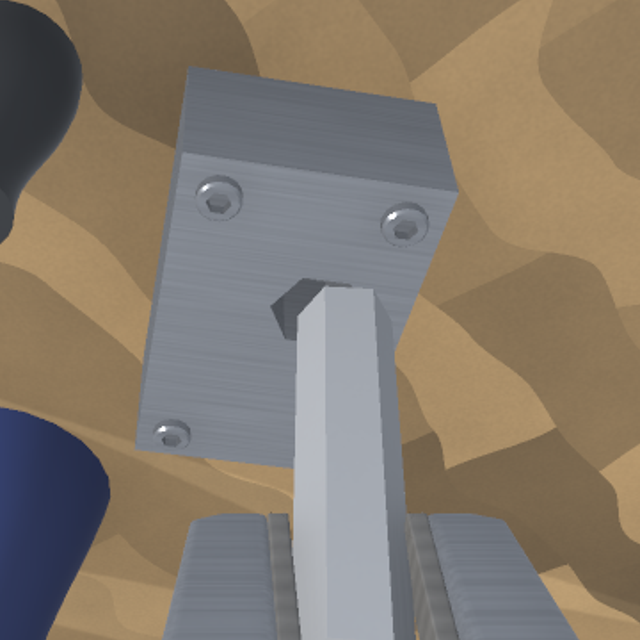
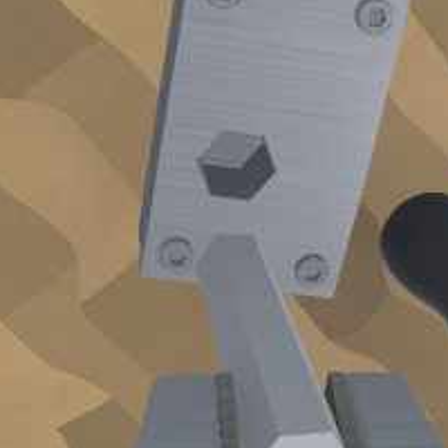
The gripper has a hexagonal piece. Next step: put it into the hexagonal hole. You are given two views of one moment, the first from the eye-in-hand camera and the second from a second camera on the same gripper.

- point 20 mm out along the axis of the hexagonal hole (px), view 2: (252, 217)
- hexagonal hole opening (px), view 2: (236, 166)
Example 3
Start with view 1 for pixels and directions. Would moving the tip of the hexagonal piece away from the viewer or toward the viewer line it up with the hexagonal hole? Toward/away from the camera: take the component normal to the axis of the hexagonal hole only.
away
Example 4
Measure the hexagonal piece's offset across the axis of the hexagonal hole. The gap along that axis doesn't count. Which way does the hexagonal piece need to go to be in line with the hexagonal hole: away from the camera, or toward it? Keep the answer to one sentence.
It needs to go away from the camera.
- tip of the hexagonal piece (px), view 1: (344, 318)
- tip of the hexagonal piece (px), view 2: (232, 263)
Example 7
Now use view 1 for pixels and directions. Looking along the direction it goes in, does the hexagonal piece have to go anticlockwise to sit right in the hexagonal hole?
No
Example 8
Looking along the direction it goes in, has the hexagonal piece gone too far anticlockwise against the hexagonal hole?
Yes
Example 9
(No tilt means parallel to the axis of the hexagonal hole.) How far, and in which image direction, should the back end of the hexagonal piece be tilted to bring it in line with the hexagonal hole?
3° to the right
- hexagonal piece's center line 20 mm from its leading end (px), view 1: (347, 440)
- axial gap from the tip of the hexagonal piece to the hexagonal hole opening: 13.5 mm
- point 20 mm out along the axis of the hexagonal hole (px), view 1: (325, 417)
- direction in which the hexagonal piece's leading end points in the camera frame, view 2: [-0.08, -0.48, 0.87]
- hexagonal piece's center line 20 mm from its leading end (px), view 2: (256, 333)
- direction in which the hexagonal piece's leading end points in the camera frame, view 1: [0.08, -0.72, 0.69]
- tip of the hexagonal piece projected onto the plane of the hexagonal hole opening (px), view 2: (223, 226)
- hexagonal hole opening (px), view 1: (317, 312)
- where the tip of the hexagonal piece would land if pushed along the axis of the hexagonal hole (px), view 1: (337, 250)
